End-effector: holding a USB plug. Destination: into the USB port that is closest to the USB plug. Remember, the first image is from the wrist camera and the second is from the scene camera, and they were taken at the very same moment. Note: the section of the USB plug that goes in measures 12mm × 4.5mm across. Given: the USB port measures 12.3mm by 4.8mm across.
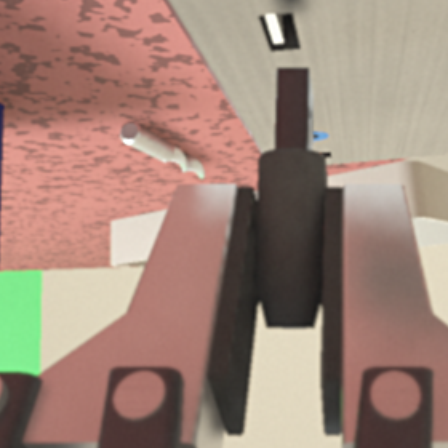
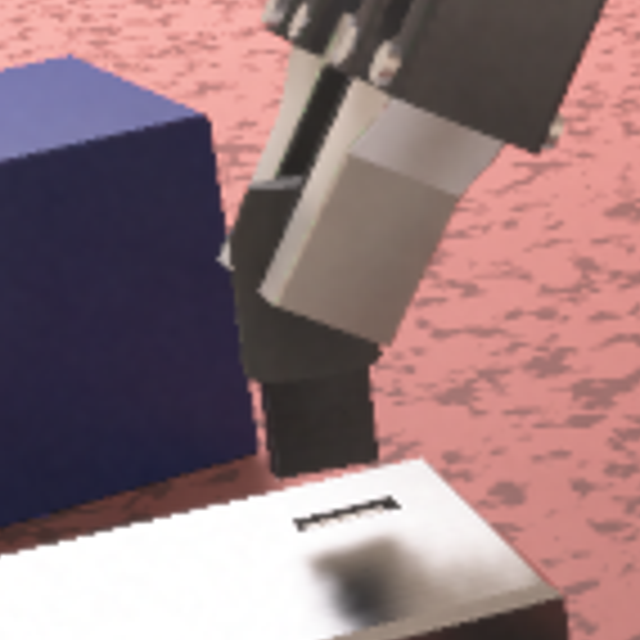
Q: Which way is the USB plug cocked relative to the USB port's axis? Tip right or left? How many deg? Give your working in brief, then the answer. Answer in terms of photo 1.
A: Tip at [296, 83]
30 mm back along its center line: [291, 294]
If it were straight, that would be at [310, 294]
The difference has a component of 18.8 px left
At about 7.52 px/mm, that's 18.8 / 7.52 = 2.5 mm
Its back end leans asin(2.5 / 30) = 5° that way, so its tip points right
Answer: 5° right

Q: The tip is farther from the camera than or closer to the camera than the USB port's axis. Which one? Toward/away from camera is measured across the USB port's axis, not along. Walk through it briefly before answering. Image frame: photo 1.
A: Photo 1: tip at [296, 83], USB port at [280, 33]
Photo 2: tip at [324, 467], USB port at [345, 514]
Let g be the gap along the axis, d the offset away from photo 1's camera, and s the offset to the right in photo 1
s ≈ 1.7 mm
In photo 1 it looks 7.1 mm out along the axis: 0.91 g + 0.42 d = 7.1
In photo 2 it looks -1.6 mm across the axis (right is positive): -0.99 d + 0.14 s = -1.6
Solving: g = 6.9 mm, d = 1.9 mm
Answer: Farther
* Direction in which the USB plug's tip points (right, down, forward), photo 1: [0.00, -0.97, 0.25]
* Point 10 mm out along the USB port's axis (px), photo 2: [334, 435]
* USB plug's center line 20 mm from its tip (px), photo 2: [306, 302]
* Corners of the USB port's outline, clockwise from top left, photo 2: [289, 520], [390, 495], [402, 507], [299, 532]
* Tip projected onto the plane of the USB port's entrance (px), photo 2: [332, 522]
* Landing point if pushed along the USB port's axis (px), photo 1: [293, 38]

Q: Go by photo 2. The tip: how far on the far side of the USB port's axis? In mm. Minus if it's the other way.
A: -1.9

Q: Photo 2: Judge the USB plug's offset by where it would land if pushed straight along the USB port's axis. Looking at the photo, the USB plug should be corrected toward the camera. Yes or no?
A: No
